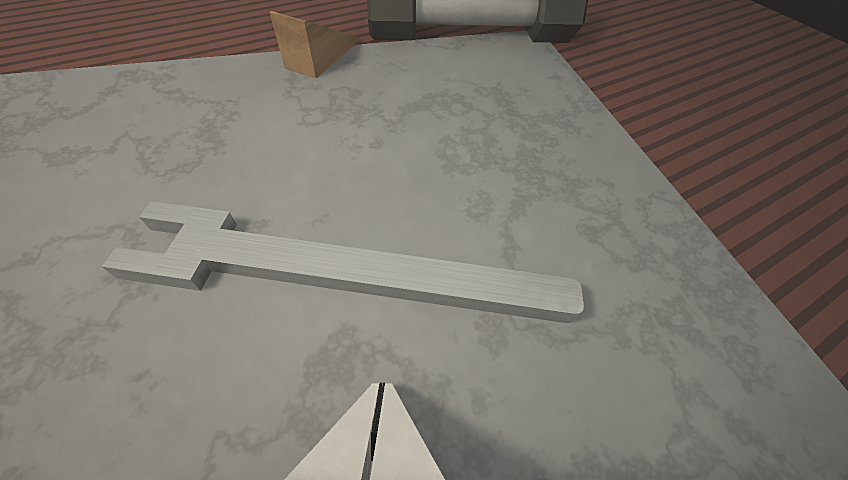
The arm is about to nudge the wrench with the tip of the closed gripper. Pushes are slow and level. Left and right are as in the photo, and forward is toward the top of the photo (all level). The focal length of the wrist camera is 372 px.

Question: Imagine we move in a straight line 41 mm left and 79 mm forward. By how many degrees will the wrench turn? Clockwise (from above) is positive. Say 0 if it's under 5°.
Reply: 0

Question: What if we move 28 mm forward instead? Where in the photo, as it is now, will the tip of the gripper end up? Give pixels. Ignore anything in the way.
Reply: [386, 326]

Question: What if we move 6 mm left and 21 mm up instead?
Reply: [363, 379]

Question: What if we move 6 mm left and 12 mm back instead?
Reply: [363, 428]

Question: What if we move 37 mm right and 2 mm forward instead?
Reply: [473, 389]
